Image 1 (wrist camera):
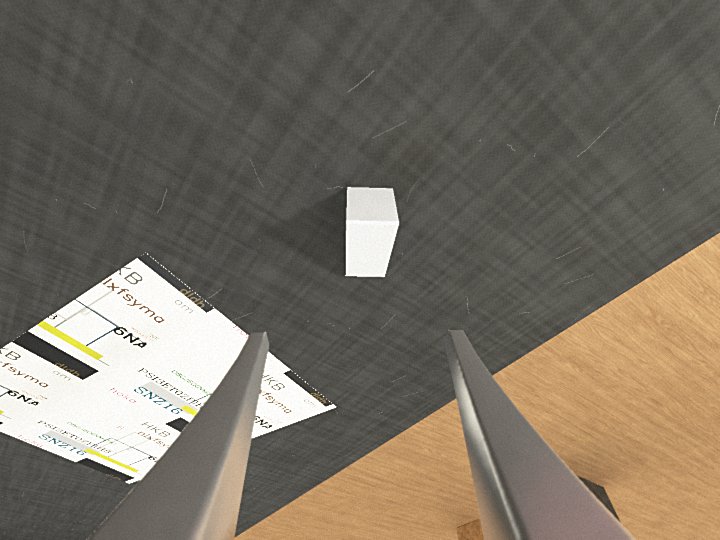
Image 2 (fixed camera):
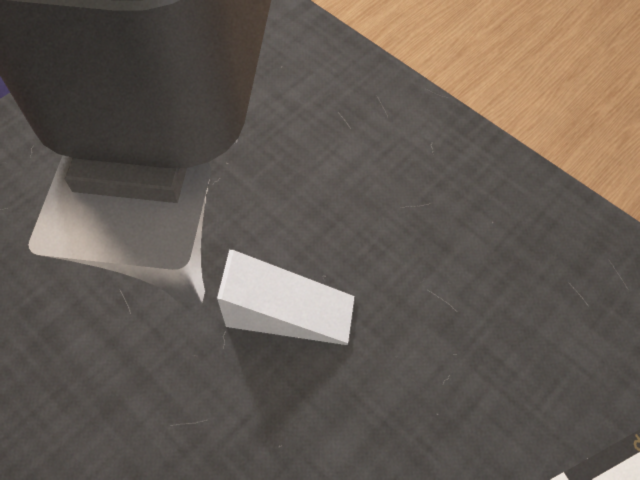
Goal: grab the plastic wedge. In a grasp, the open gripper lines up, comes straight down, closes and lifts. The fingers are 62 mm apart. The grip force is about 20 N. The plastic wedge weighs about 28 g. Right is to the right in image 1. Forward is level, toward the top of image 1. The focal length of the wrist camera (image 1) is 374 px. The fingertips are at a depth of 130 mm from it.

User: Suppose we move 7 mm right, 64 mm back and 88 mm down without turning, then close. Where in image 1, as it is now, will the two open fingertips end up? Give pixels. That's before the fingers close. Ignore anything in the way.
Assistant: [318, 299] and [415, 298]

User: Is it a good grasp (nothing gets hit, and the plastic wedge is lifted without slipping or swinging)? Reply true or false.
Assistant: false

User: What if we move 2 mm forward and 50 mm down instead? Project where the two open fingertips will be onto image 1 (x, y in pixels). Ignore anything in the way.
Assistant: [286, 250] and [424, 249]

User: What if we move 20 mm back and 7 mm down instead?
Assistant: [278, 358] and [435, 356]

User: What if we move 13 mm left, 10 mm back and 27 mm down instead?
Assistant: [251, 304] and [399, 303]

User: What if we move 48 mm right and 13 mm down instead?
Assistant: [402, 309] and [566, 307]

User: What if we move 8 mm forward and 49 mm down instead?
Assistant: [285, 239] and [427, 237]

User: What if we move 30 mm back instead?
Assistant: [279, 388] and [435, 386]

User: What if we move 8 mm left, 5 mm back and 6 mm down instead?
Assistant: [251, 335] and [419, 333]

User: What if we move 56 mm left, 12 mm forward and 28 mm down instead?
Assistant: [129, 262] and [291, 261]
